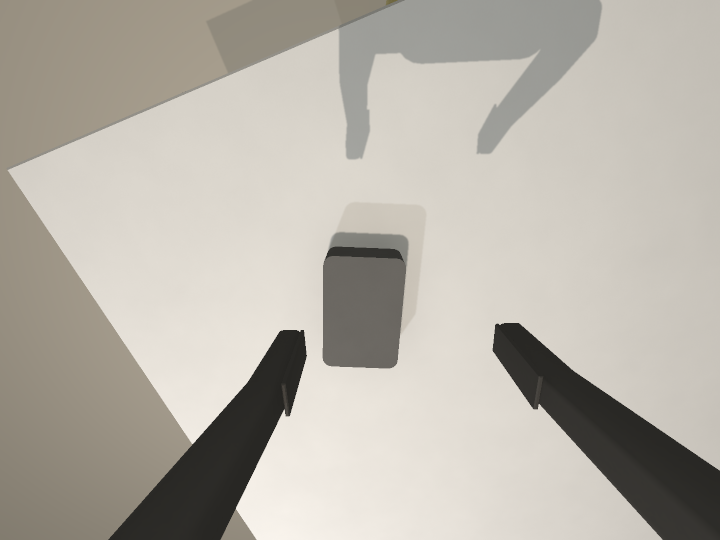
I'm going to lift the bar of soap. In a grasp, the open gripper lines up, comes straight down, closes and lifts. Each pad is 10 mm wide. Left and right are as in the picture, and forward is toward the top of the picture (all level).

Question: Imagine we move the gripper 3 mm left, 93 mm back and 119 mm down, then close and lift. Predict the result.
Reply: The fingers miss it, and close on air.
